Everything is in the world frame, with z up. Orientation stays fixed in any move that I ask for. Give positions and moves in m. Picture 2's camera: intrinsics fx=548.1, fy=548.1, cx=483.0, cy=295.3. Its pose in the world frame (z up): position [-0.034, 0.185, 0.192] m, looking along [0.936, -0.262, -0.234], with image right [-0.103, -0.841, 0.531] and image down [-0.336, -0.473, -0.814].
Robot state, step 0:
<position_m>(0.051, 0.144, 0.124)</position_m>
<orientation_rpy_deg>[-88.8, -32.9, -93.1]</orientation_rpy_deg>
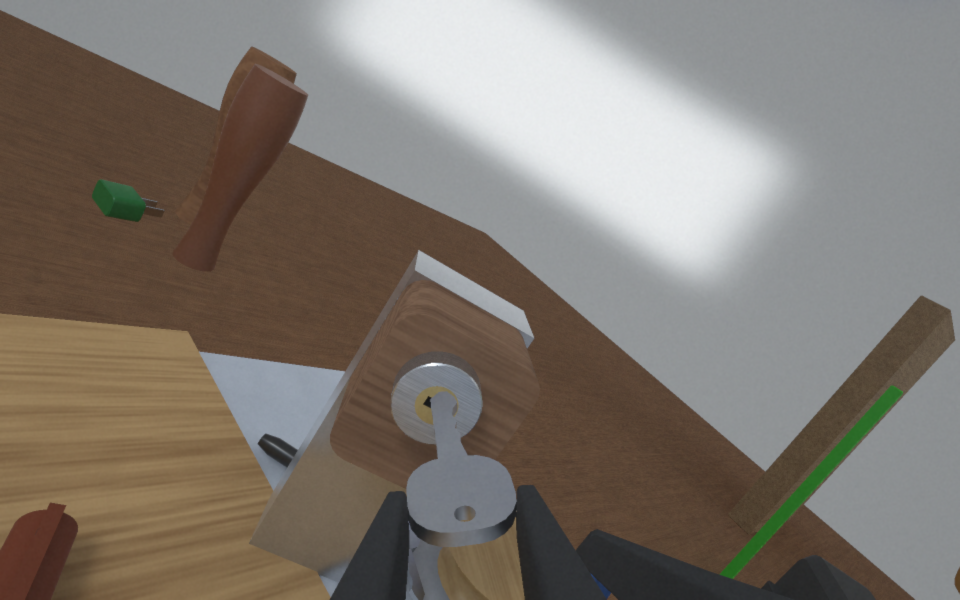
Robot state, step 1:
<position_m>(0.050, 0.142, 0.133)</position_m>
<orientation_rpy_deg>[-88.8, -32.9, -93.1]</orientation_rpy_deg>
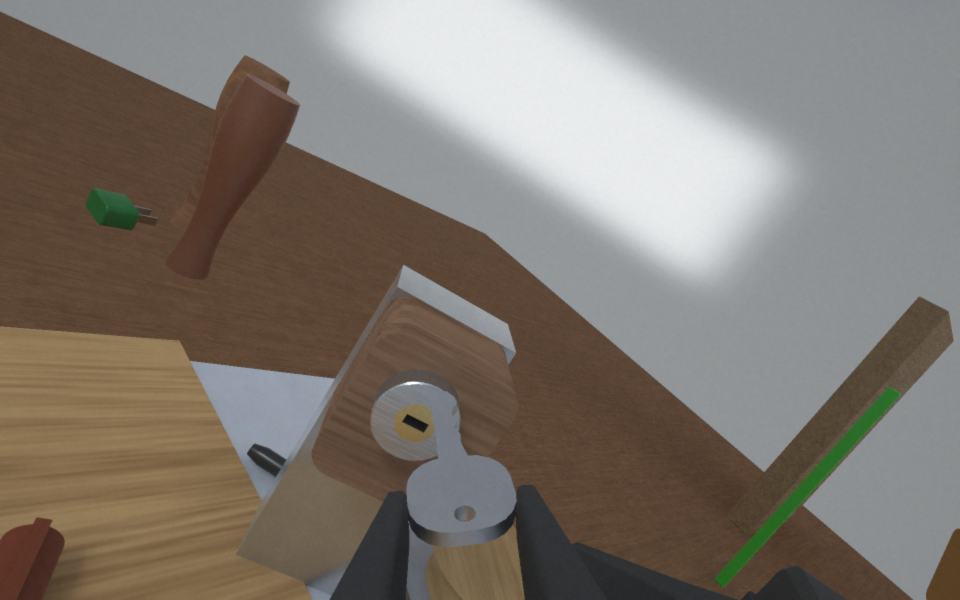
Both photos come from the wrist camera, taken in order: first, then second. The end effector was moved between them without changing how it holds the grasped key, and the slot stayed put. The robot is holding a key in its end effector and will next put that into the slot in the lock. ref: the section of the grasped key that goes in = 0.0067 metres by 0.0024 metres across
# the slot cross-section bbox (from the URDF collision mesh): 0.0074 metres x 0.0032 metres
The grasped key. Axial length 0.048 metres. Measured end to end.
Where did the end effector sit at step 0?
(0.051, 0.144, 0.124)
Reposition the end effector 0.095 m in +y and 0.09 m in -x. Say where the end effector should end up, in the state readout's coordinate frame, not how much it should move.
(-0.040, 0.237, 0.133)
